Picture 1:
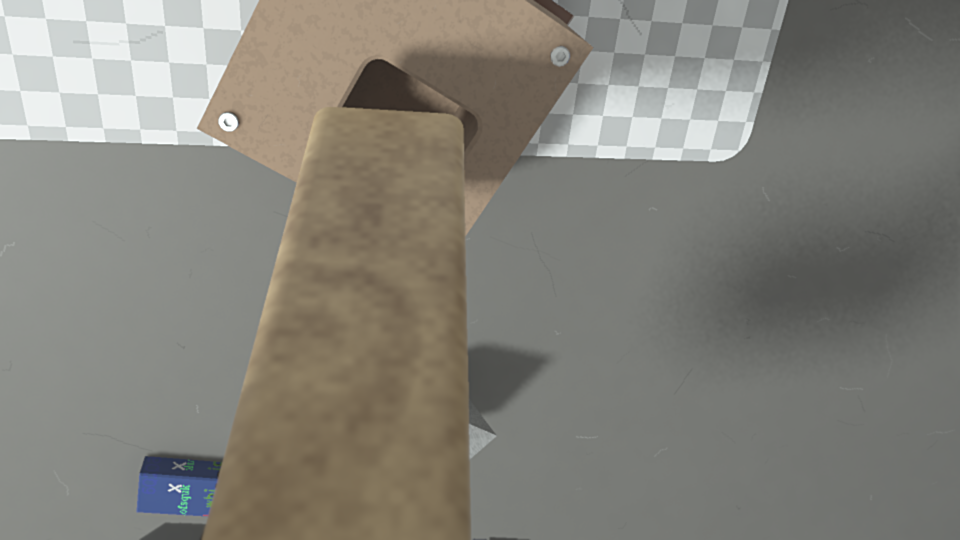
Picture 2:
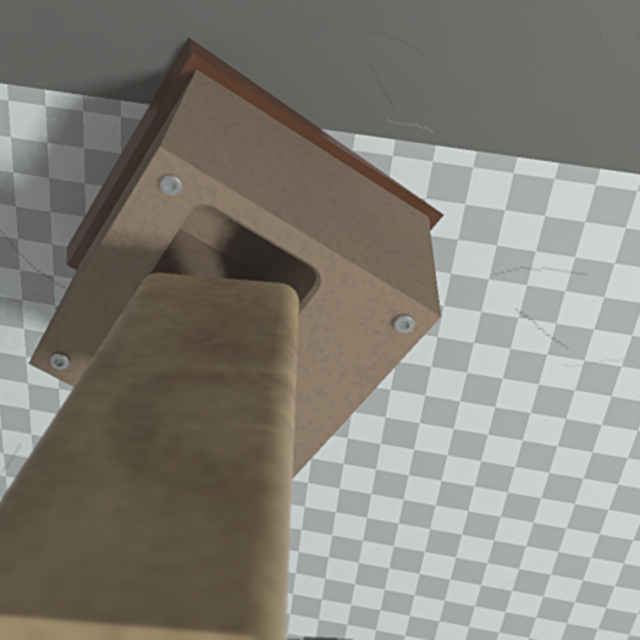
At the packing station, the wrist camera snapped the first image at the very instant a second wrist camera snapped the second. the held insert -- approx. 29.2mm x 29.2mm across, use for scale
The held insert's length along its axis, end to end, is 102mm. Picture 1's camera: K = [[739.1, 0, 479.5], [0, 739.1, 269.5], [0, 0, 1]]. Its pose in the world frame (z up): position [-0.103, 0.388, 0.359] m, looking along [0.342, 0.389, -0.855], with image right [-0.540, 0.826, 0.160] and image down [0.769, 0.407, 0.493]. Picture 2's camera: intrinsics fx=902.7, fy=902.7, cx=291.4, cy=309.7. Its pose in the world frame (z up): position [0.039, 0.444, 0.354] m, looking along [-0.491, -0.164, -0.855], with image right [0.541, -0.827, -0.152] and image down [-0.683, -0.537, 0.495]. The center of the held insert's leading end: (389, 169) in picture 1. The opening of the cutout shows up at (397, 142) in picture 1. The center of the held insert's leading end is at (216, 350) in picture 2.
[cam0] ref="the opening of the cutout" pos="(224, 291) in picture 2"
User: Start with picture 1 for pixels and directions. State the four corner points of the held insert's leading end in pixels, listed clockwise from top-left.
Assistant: (320, 108), (458, 116), (450, 222), (327, 216)
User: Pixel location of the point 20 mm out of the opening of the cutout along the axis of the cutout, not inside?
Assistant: (395, 171)
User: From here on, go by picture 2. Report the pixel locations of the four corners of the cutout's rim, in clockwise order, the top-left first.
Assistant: (197, 201), (323, 276), (248, 370), (129, 305)
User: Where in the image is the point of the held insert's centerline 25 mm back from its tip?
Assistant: (201, 404)
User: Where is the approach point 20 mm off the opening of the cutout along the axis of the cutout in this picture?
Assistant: (210, 347)
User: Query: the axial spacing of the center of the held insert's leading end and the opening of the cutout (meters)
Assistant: 0.0203 m
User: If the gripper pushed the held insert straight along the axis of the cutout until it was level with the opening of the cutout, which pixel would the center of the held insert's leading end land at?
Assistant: (229, 293)
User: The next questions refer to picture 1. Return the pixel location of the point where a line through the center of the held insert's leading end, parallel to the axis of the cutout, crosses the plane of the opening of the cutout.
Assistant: (392, 140)
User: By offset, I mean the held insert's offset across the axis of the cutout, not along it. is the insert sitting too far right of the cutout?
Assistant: no
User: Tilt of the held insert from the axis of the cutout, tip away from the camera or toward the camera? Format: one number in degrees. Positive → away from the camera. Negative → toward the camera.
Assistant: -16
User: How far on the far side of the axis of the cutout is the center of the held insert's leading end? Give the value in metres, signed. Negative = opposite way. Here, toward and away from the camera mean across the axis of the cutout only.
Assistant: -0.0003
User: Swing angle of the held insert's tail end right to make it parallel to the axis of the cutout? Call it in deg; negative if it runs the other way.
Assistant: 0
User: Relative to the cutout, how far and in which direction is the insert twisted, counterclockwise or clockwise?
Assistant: It's twisted 29° counterclockwise.
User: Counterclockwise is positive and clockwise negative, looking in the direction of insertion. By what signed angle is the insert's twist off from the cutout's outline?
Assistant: +29°
